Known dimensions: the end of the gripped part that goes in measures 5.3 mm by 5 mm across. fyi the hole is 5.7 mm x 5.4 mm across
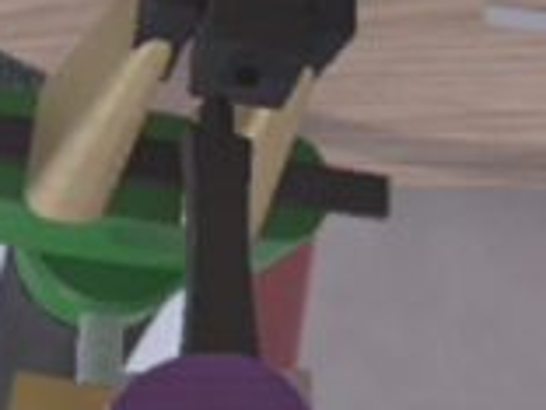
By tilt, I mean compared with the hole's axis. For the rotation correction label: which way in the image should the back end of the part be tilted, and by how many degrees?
Left, 2.0°
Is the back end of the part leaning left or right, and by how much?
Right, 2.0°
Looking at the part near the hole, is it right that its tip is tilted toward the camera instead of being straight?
No
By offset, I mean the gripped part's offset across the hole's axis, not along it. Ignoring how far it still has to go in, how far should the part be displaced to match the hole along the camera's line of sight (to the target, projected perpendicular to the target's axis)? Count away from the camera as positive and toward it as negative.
-2.4 mm
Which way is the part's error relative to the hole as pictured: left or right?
Left
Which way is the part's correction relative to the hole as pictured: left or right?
Right
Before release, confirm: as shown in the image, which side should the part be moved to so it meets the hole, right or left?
Right
